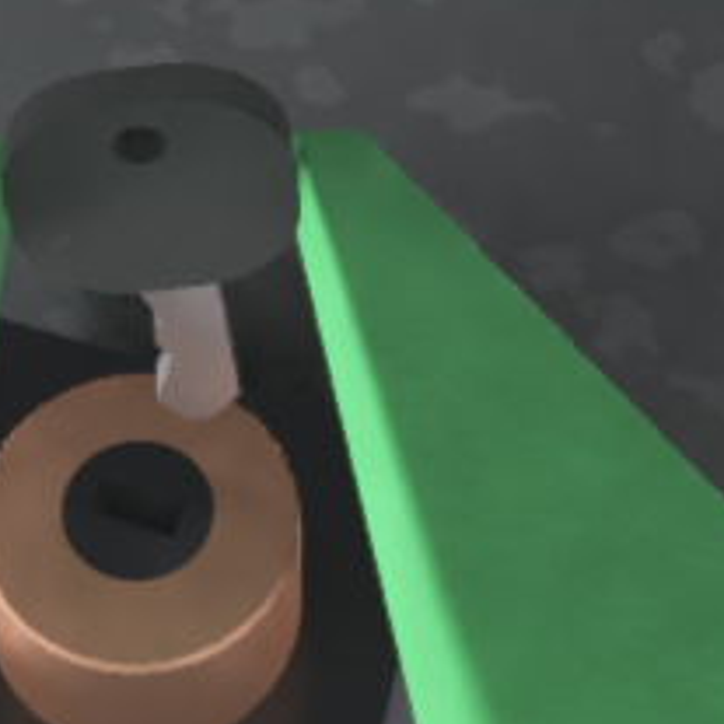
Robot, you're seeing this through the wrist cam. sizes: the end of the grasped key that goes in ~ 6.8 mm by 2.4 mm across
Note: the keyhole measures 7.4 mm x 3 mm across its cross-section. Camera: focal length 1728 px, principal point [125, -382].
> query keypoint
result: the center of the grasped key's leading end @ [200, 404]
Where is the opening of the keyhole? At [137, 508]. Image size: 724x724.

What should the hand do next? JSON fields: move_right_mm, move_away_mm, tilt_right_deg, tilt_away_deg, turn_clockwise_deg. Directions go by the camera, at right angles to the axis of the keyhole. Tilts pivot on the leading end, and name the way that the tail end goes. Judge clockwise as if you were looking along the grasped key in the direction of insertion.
{"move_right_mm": -5.7, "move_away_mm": -2.8, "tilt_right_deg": 6, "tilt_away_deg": 7, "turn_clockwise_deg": 21}
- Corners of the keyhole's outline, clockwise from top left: [102, 479], [185, 505], [173, 537], [89, 510]
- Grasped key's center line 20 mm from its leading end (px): [168, 256]
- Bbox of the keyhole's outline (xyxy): [89, 479, 185, 537]
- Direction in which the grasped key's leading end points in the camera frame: [0.15, 0.81, 0.56]
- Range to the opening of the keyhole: 16.1 cm
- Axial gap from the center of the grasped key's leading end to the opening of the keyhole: 8.8 mm
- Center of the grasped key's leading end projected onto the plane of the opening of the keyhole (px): [203, 474]
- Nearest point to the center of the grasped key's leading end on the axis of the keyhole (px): [132, 437]
